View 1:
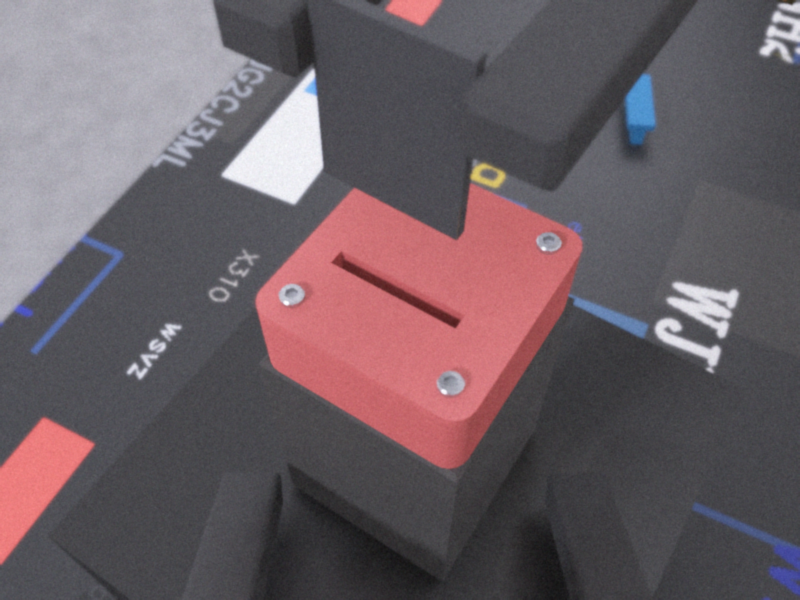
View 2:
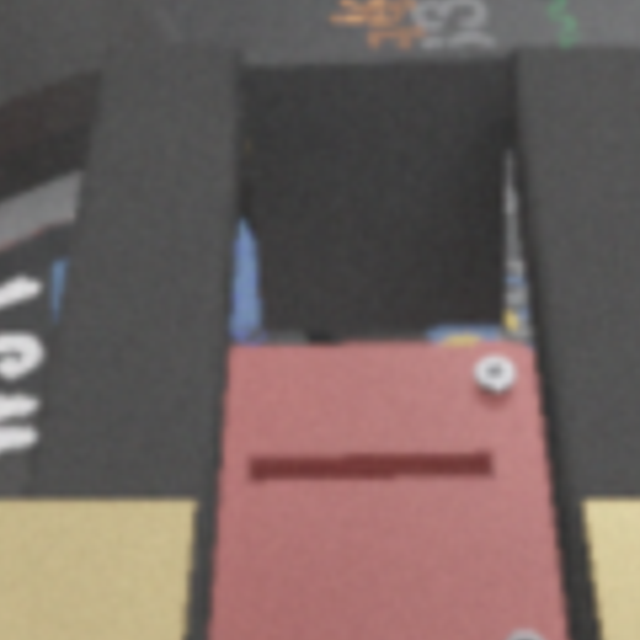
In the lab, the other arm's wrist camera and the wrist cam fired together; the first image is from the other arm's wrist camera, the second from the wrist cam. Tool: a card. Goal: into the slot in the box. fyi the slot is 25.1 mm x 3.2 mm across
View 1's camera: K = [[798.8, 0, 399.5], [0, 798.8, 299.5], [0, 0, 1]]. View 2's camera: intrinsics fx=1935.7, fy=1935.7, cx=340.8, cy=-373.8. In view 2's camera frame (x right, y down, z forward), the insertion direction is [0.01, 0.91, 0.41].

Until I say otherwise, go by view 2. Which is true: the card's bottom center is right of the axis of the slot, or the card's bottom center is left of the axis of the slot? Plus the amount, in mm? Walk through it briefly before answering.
Bottom at (383, 324), slot at (370, 466)
Gap along the axis ≈ 19.9 mm
Pushed straight in, it lands at (384, 474)
Its miss has a component of 13.7 px right
Scale that way ≈ 9.83 px/mm
Offset = 13.7 / 9.83 = 1.4 mm
Answer: Right, 1.4 mm
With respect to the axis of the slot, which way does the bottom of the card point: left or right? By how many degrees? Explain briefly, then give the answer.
Bottom at (383, 324)
30 mm back along its center line: (375, 72)
If it were straight, that would be at (381, 71)
The difference has a component of 6.5 px left
At about 10.99 px/mm, that's 6.5 / 10.99 = 0.6 mm
Its top leans asin(0.6 / 30) = 1° that way, so its bottom points right
Answer: Right, 1°
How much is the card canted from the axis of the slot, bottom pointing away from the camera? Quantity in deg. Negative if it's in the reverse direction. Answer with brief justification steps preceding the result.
Bottom at (383, 324)
30 mm back along its center line: (375, 72)
If it were straight, that would be at (381, 71)
The difference has a component of 0.3 px towards the camera
At about 6.8 px/mm, that's 0.3 / 6.8 = 0.0 mm
Its top leans asin(0.0 / 30) = 0° that way
Answer: 0
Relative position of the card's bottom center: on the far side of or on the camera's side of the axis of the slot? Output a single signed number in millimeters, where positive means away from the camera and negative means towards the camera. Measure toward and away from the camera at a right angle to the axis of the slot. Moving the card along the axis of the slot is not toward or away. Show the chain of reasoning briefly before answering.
View 2: bottom at (383, 324), slot at (370, 466)
View 1: bottom at (391, 201), slot at (396, 288)
Let g be the gap along the axis, d the offset away from view 2's camera, and s the offset to the right in view 2
s ≈ 1.4 mm
In view 2 it looks 12.7 mm out along the axis: 0.67 g + 0.74 d = 12.7
In view 1 it looks 13.0 mm out along the axis: 0.59 g - 0.67 d + 0.46 s = 13.0
Solving: g = 19.9 mm, d = -0.9 mm
Answer: -0.9
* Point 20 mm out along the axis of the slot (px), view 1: (395, 209)
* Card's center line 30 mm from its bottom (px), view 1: (393, 33)
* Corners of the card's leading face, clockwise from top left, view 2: (260, 319), (505, 313), (507, 329), (259, 335)
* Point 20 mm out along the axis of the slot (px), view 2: (369, 316)
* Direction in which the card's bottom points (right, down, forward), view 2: [0.03, 0.91, 0.41]
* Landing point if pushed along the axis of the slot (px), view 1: (393, 280)
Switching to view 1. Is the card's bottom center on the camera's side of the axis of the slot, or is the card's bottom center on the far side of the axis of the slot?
Far side
